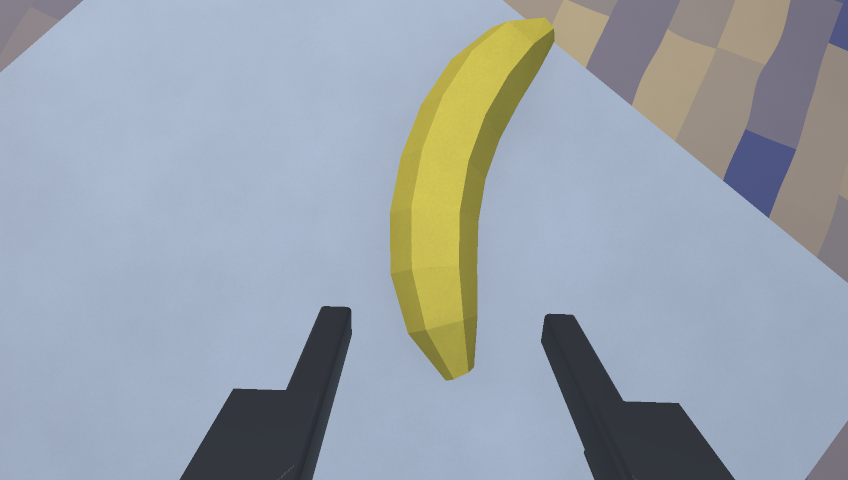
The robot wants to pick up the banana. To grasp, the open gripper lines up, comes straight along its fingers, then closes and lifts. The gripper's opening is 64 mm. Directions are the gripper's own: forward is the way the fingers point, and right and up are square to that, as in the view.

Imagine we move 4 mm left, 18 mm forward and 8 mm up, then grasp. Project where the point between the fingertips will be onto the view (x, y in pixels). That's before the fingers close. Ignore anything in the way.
(435, 278)

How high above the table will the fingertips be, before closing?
9 mm

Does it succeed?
Yes.

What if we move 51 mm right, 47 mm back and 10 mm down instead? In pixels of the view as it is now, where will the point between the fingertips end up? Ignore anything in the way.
(656, 463)

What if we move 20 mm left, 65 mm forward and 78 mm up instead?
(400, 72)

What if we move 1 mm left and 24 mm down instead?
(441, 383)

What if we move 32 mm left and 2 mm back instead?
(351, 324)

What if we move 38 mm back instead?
(453, 400)
